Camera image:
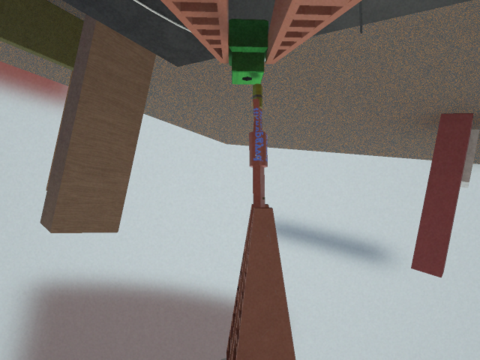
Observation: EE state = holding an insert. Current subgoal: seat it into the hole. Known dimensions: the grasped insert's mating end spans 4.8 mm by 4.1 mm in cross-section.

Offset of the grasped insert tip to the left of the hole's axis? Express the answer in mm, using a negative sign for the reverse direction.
-5.0
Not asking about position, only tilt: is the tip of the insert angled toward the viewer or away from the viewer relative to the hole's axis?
Away
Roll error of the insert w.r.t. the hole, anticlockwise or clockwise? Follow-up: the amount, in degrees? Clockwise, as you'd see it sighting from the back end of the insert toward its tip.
Unclear from this view: somewhere between 18.0 degrees clockwise and 29.0 degrees anticlockwise. A closer look or another angle would help.
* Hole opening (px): [247, 78]
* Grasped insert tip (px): [257, 85]
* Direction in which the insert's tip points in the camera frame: [-0.01, -1.00, 0.08]
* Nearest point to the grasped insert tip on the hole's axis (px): [247, 85]
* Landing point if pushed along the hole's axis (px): [257, 79]
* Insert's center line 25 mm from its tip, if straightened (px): [257, 137]
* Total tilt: 4.2 degrees
